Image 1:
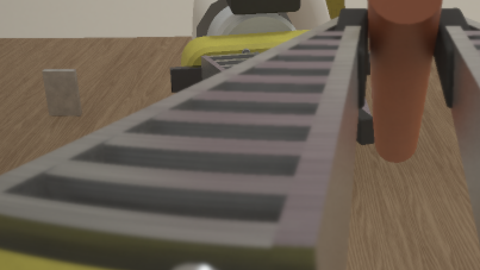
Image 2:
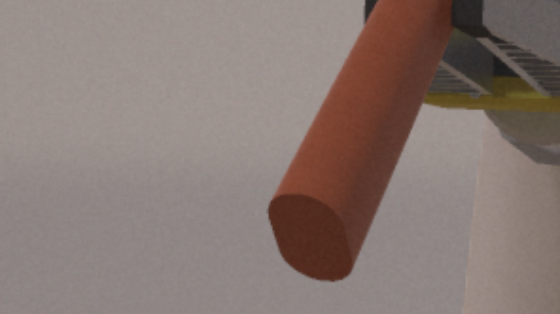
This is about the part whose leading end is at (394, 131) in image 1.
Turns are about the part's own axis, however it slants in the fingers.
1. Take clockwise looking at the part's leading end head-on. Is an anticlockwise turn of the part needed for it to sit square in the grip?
yes
